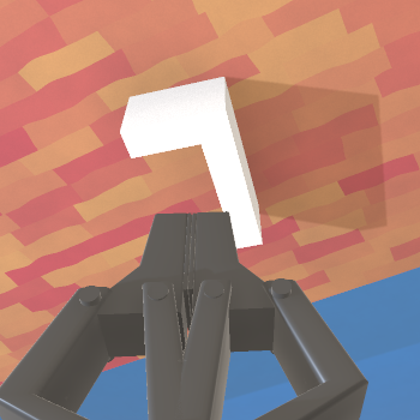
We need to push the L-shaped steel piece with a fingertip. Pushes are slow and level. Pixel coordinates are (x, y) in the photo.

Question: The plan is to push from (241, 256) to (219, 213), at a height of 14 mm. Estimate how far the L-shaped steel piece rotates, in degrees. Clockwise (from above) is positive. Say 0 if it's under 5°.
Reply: 0
